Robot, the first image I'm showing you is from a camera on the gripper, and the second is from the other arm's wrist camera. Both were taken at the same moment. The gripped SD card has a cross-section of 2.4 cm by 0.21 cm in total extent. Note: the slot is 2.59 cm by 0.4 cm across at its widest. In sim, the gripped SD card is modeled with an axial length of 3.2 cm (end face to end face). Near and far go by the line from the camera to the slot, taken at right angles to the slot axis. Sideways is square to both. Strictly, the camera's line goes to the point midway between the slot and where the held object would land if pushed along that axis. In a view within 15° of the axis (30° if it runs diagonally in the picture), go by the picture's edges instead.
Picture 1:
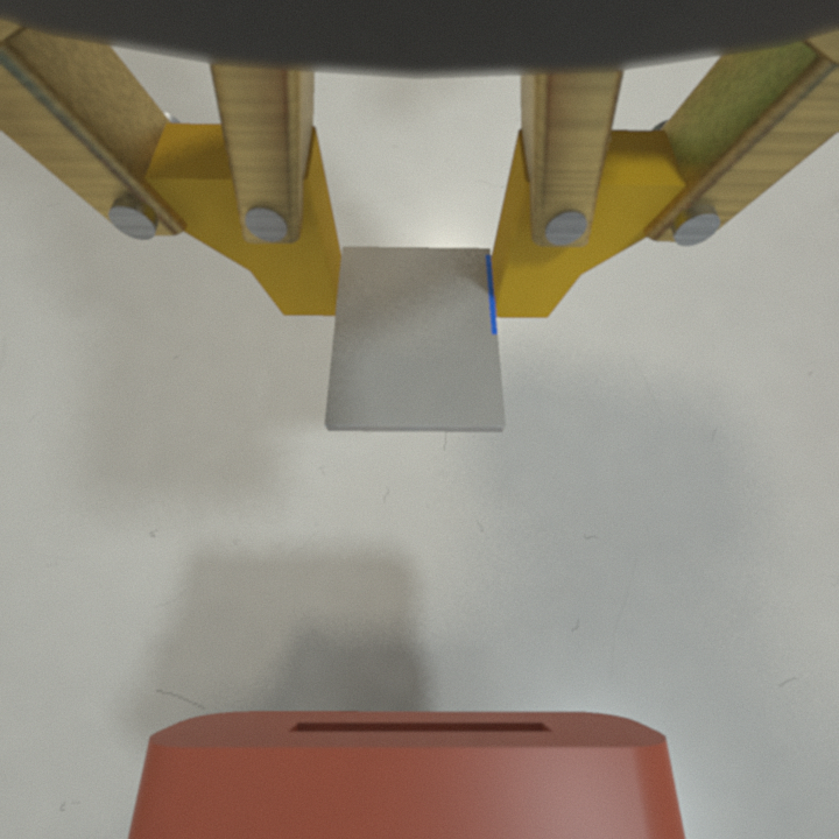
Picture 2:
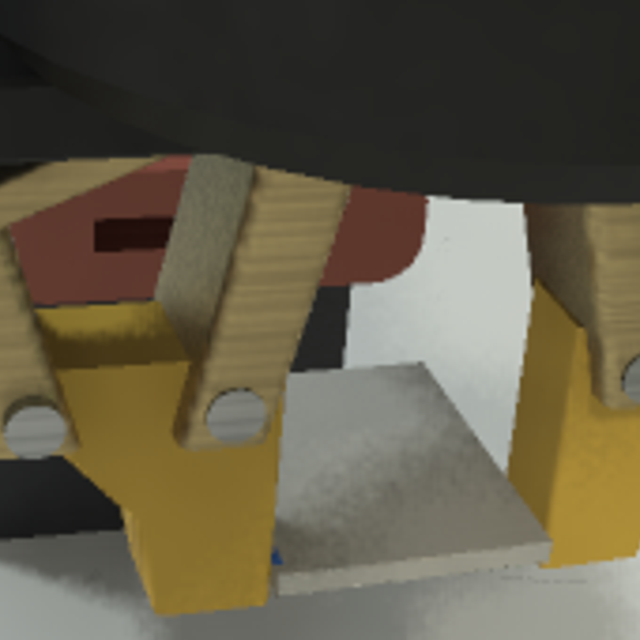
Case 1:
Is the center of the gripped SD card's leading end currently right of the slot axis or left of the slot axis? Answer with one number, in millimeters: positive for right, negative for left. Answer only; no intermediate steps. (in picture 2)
0.5
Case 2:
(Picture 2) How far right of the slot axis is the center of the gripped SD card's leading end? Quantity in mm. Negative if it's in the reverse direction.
0.5
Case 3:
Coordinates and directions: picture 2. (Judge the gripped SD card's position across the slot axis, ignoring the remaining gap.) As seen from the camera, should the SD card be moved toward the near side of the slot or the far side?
near
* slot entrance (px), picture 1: [420, 727]
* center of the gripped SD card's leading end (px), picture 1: [415, 429]
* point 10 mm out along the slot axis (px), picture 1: [420, 618]
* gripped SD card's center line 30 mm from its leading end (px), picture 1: [416, 260]
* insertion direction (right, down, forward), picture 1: [0.00, 0.91, -0.41]
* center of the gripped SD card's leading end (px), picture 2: [303, 380]
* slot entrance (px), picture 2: [209, 230]
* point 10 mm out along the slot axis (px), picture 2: [233, 270]
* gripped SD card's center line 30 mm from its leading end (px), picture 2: [410, 556]
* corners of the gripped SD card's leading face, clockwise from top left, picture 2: [182, 380], [422, 360], [420, 379], [181, 399]
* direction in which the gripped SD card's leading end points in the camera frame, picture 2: [-0.31, -0.38, 0.87]
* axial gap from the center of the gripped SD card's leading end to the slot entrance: 33.1 mm
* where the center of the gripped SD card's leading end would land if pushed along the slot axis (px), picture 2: [216, 233]
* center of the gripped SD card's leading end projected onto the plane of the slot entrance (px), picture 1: [413, 726]
